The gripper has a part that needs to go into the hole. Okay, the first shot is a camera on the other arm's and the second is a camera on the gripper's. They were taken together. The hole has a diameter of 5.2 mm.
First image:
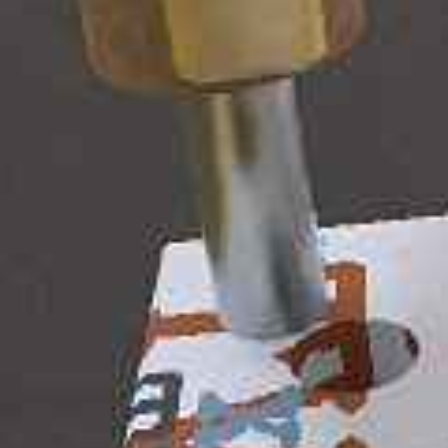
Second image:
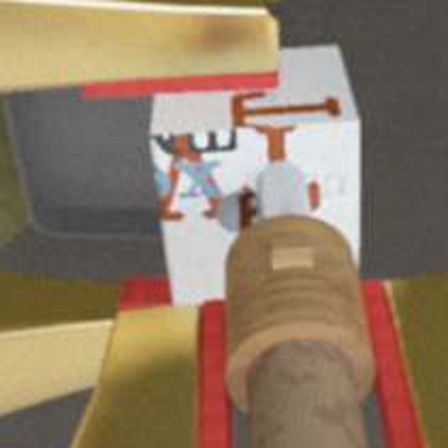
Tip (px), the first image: [273, 310]
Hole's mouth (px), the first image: [353, 354]
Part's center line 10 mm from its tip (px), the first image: [235, 91]
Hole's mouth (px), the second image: [243, 212]
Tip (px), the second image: [280, 181]
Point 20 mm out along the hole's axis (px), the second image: [251, 366]
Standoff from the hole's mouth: 0.1 mm
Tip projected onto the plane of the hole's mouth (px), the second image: [280, 180]
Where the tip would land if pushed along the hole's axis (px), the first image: [274, 313]

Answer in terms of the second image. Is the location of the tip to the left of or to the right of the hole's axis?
Right

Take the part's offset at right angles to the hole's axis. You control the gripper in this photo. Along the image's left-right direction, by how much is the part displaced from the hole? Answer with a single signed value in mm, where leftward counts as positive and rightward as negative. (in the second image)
-3.6 mm

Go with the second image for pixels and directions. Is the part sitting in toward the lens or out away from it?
in

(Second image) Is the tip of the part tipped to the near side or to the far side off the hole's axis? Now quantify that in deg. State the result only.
0°

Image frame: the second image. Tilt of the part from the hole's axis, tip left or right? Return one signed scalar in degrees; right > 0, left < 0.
0

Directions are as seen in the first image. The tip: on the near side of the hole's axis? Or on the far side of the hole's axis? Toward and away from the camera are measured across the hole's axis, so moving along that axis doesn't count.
Far side

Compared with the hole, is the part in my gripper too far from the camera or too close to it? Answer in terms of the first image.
It's too far from the camera.
